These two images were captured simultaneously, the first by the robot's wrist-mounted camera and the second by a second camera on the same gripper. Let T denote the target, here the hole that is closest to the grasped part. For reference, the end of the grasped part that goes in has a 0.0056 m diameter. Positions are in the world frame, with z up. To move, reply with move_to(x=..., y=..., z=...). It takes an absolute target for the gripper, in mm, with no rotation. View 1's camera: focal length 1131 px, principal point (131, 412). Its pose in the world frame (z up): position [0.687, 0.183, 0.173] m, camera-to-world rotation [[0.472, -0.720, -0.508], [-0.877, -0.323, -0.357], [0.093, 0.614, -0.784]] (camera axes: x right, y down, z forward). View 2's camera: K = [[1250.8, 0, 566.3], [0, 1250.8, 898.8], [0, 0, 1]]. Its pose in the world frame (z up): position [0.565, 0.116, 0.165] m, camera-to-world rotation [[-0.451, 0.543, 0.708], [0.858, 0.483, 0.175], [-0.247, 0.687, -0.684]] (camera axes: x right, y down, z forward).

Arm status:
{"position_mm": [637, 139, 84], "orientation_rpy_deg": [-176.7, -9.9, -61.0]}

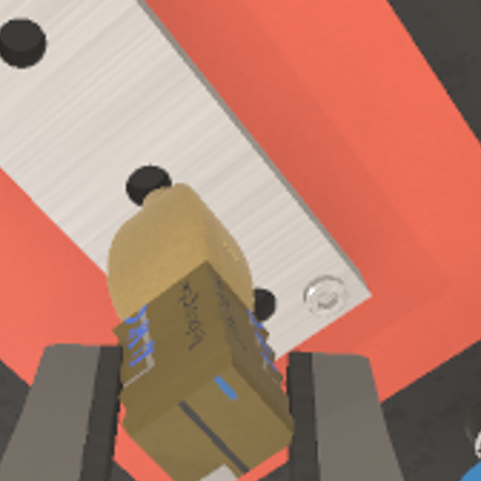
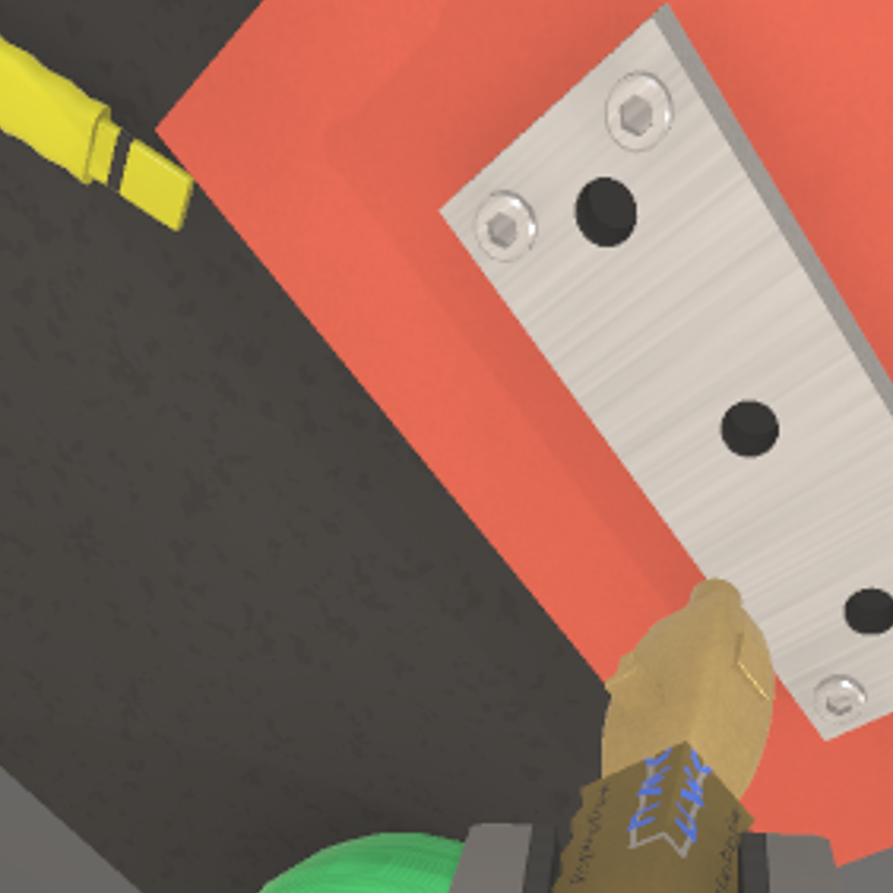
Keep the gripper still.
move_to(x=637, y=139, z=84)
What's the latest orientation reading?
[-176.7, -9.9, -61.0]
